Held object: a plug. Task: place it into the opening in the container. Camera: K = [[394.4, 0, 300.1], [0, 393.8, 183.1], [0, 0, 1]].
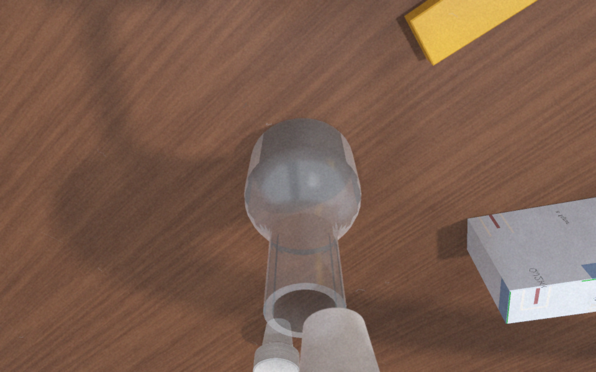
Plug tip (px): (333, 326)
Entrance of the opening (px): (304, 312)
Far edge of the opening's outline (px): (306, 332)
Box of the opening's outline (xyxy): [272, 289, 337, 332]
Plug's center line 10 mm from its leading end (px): (337, 356)
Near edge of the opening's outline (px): (303, 289)
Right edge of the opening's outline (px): (337, 310)
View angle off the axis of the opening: 51.3°
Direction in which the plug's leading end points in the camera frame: [-0.02, -0.59, 0.81]
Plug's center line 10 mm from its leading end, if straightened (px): (336, 355)
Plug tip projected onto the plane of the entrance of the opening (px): (330, 290)

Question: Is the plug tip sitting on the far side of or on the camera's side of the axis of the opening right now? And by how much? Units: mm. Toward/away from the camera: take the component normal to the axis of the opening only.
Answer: Camera's side, 10.9 mm

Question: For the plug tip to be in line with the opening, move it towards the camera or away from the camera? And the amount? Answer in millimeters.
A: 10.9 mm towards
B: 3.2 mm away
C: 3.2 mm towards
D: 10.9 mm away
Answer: D

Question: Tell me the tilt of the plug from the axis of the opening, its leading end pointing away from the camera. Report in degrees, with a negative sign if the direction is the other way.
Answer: -2.8

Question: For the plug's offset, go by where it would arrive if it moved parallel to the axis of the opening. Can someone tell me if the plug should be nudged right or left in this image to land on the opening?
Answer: It should be nudged left.
